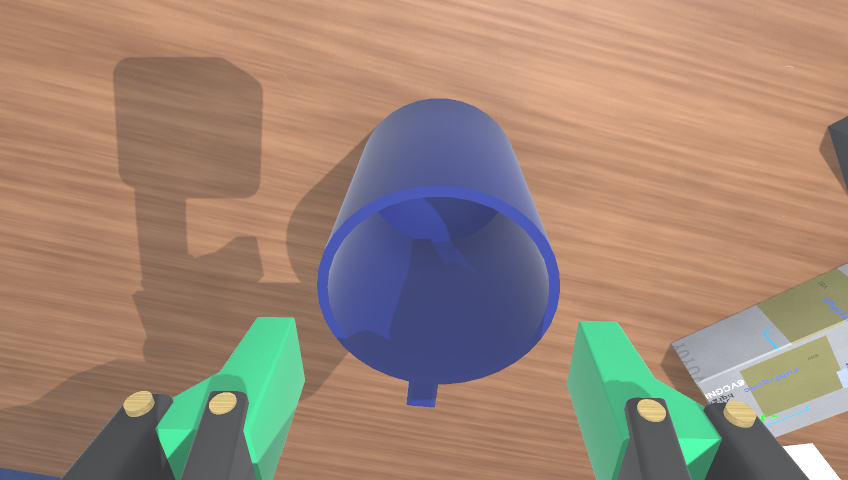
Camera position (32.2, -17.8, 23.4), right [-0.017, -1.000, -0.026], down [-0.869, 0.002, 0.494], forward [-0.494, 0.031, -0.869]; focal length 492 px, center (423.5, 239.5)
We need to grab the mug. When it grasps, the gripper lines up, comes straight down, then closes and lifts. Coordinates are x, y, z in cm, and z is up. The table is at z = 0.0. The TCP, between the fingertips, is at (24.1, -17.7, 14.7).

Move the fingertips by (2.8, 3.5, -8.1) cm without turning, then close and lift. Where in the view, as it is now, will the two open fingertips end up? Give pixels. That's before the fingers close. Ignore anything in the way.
(247, 134) and (428, 134)

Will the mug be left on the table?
Yes

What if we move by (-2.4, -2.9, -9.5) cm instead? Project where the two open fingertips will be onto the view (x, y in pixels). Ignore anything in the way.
(429, 240) and (581, 241)

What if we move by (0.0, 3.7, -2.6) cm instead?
(192, 287) and (416, 290)

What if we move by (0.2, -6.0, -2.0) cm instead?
(539, 295) and (783, 298)

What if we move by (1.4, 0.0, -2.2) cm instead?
(313, 251) and (559, 253)

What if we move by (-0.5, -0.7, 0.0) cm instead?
(333, 367) and (600, 371)

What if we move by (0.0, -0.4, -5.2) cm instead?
(349, 242) and (546, 244)

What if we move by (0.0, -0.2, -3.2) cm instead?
(334, 275) and (554, 277)
